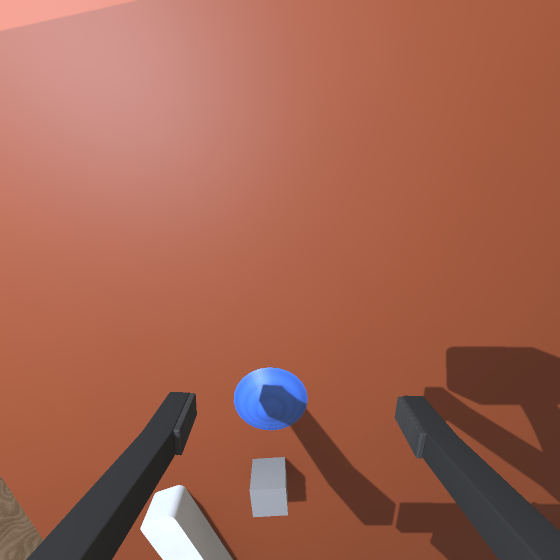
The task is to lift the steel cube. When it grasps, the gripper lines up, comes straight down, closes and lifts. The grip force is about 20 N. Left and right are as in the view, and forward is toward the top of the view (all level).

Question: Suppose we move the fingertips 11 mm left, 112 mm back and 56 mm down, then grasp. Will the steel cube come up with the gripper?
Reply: Yes.

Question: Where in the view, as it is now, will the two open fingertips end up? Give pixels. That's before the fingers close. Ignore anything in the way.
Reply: [215, 482] and [333, 483]
